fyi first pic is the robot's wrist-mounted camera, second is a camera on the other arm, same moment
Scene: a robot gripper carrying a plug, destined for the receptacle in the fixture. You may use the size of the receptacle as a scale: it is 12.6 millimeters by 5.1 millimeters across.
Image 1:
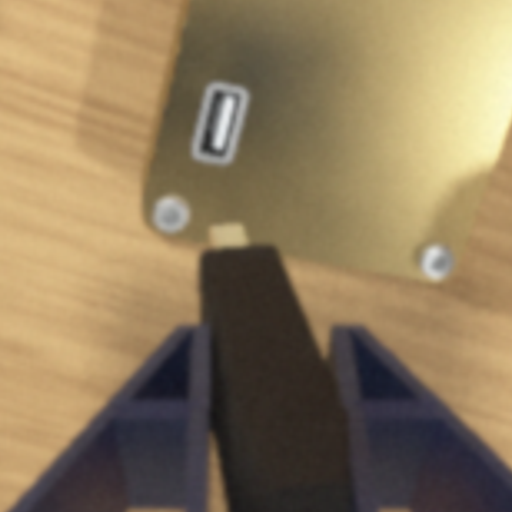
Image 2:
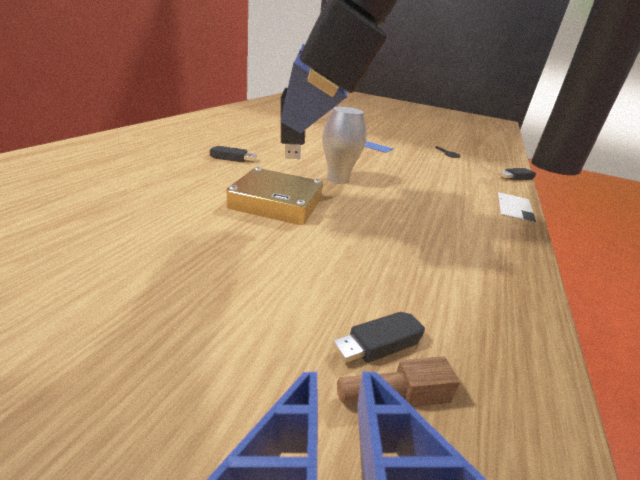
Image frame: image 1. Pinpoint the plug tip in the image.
[226, 263]
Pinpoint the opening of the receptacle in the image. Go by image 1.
[219, 124]
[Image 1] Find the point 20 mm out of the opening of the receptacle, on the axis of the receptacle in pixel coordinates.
[229, 173]
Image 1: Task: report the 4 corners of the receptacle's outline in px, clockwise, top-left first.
[213, 88], [242, 94], [225, 158], [197, 153]
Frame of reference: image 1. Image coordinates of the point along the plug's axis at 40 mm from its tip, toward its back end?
[282, 460]
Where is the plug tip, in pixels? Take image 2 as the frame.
[292, 158]
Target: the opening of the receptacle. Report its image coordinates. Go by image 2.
[280, 196]
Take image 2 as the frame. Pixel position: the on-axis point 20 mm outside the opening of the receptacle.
[282, 173]
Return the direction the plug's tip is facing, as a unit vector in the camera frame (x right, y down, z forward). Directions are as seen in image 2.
[-0.05, 0.89, 0.45]
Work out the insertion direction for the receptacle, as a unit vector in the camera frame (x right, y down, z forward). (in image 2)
[-0.11, 0.86, 0.50]
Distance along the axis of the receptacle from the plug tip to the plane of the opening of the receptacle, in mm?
33.8 mm
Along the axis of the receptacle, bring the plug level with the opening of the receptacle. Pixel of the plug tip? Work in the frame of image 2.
[289, 198]
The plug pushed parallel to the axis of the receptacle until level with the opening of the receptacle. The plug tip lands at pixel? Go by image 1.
[211, 162]
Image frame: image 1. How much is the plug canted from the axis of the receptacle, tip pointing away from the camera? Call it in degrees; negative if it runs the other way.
3
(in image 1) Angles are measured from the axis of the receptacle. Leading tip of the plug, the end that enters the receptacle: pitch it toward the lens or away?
Toward the lens
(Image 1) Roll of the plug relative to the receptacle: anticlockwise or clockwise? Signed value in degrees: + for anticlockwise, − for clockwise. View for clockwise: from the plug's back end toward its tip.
14
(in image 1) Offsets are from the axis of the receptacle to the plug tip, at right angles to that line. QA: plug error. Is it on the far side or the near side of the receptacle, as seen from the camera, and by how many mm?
Far side, 7.0 mm
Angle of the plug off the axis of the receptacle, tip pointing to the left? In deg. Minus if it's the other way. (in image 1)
4
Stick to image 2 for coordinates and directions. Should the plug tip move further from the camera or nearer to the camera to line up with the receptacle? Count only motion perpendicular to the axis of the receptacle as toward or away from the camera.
Further
